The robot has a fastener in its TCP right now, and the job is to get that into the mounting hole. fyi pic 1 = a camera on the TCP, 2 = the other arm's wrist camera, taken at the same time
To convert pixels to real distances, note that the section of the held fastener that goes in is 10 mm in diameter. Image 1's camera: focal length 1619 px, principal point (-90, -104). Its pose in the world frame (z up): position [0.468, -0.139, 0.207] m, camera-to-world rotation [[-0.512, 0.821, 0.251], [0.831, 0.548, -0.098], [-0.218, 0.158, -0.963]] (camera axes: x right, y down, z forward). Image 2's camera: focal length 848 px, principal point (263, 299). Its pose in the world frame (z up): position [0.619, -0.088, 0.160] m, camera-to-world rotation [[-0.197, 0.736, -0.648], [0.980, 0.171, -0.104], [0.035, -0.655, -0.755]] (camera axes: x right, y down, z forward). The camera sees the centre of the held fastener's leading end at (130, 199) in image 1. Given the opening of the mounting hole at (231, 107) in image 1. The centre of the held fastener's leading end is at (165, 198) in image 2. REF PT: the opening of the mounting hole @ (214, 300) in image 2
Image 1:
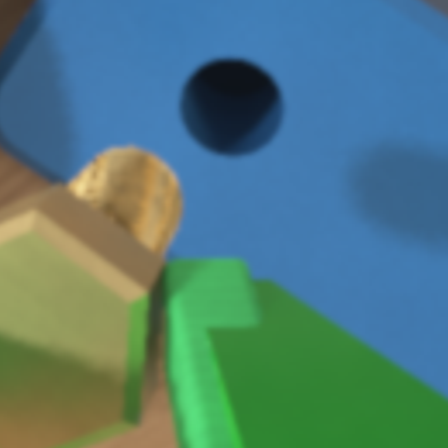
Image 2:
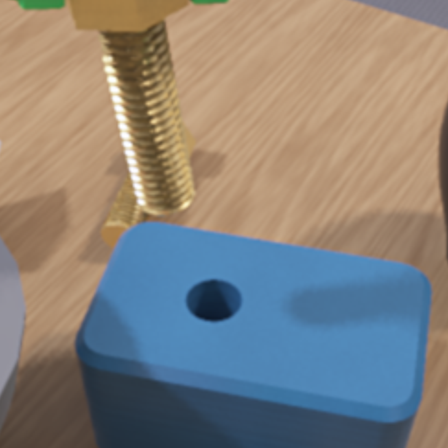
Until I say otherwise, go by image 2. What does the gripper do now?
Swing the fastener's back end 6° to the right and 5° nearer to the camera, pivoting on its tip. Shift the fastener 7.8 mm to the right and 2.8 mm further from the camera. Then guide it straight in.
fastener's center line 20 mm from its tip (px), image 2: (144, 92)
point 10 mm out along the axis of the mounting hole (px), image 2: (213, 265)
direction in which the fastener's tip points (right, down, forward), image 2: [0.08, 0.71, 0.70]
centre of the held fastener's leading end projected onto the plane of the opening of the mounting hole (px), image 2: (173, 312)
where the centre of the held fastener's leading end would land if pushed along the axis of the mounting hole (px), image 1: (153, 107)
